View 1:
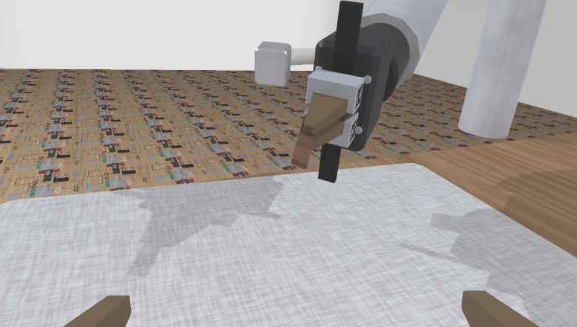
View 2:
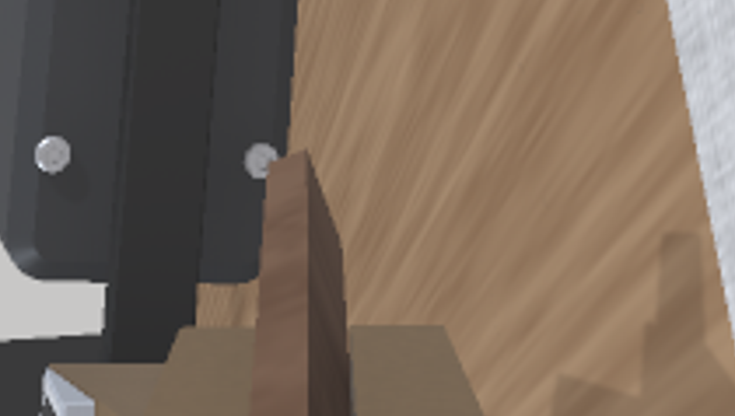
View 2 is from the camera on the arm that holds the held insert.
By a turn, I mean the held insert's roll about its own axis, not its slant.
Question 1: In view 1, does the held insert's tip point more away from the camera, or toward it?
Toward

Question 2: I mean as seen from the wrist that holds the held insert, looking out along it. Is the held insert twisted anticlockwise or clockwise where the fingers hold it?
Anticlockwise

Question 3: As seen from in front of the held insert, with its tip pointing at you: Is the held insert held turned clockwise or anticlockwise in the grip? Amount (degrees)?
19 degrees clockwise
